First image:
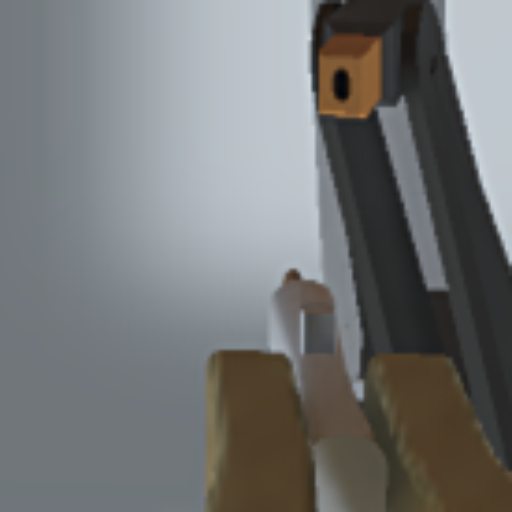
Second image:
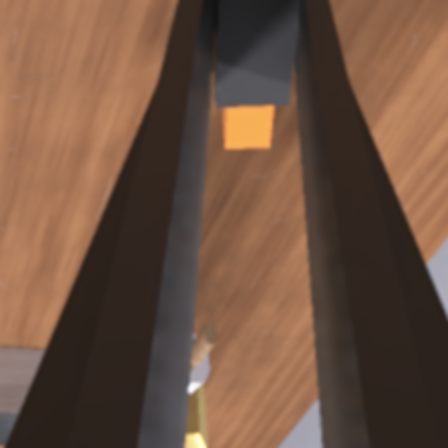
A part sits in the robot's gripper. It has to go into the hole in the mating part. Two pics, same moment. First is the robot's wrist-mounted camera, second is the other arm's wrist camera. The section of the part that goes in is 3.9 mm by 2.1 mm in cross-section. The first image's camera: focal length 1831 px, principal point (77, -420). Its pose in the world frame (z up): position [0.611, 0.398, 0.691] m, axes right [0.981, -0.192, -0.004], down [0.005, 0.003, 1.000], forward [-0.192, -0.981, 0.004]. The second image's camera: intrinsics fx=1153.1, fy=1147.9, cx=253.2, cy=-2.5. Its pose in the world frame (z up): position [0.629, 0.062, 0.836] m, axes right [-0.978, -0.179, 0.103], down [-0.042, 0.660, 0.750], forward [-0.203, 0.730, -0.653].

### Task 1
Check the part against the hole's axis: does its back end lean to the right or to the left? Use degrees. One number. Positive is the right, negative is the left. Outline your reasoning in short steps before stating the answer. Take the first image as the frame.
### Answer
Tip at (292, 288)
30 mm back along its center line: (328, 423)
If it were straight, that would be at (210, 415)
The difference has a component of 115.2 px to the right
At about 12.73 px/mm, that's 115.2 / 12.73 = 9.0 mm
Its back end leans asin(9.0 / 30) = 17° that way, so its tip points to the left
Answer: 17
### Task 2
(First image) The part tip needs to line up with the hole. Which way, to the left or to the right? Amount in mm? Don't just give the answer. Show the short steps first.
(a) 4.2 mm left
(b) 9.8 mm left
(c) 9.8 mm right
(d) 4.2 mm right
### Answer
Tip at (292, 288), hole at (341, 85)
Gap along the axis ≈ 45.8 mm
Pushed straight in, it lands at (377, 158)
Its miss has a component of 35.3 px to the right
Scale that way ≈ 8.49 px/mm
Offset = 35.3 / 8.49 = 4.2 mm
Answer: a
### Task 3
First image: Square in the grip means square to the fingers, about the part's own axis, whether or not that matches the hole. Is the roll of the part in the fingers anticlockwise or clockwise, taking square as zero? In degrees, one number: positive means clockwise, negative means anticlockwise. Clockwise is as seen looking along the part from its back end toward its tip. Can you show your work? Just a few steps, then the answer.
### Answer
Across its tip, its midline runs from (281, 288) to (303, 288)
Square in the fingers, that would run from (281, 287) to (303, 288)
So it's rolled about 2° anticlockwise
Answer: -2
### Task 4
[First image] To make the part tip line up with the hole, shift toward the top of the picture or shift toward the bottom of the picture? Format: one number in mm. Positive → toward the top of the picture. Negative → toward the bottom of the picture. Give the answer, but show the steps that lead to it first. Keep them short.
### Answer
Tip at (292, 288), hole at (341, 85)
Gap along the axis ≈ 45.8 mm
Pushed straight in, it lands at (377, 158)
Its miss has a component of 70.7 px toward the bottom of the picture
Scale that way ≈ 8.52 px/mm
Offset = 70.7 / 8.52 = 8.3 mm
Answer: 8.3
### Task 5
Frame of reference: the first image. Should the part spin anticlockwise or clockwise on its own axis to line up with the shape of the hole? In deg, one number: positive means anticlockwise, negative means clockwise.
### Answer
0
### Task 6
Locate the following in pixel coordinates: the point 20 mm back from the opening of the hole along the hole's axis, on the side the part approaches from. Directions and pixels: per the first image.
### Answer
(306, 127)
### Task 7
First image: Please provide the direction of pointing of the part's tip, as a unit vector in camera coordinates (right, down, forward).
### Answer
[0.03, 0.04, 1.00]
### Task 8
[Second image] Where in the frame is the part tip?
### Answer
(210, 333)
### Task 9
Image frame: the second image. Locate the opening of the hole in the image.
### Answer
(245, 125)
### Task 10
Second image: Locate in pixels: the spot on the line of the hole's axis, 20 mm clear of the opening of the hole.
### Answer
(239, 202)
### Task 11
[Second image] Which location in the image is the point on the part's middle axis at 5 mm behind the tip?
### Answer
(200, 346)
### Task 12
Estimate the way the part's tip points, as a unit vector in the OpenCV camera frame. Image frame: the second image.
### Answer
[0.34, -0.61, -0.71]
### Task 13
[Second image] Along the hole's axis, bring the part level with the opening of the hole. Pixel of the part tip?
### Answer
(216, 183)
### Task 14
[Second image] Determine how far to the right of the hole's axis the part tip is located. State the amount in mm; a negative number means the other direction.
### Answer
-3.1
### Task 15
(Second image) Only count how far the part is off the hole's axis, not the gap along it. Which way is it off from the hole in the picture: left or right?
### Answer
Left
